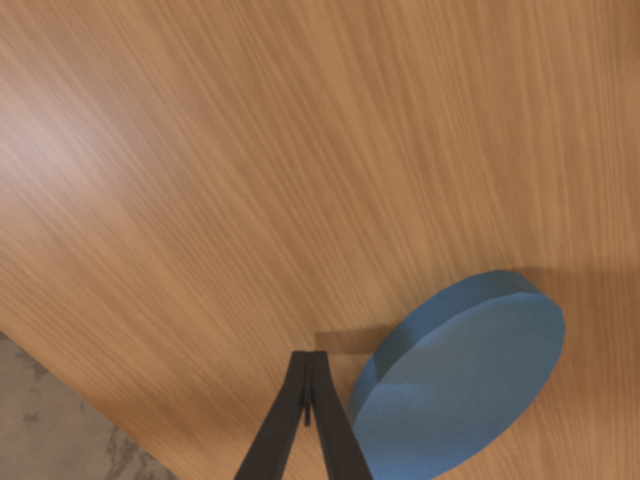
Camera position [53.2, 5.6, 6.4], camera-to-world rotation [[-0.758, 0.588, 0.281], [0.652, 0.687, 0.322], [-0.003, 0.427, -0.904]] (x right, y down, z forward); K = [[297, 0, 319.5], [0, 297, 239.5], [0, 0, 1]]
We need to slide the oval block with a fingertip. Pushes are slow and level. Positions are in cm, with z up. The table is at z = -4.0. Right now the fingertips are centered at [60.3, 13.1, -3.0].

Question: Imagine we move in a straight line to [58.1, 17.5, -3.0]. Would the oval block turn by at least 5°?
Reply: No.

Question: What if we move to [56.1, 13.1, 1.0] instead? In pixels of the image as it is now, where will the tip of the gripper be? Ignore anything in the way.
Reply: [419, 407]

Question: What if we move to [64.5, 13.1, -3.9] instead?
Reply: [247, 387]
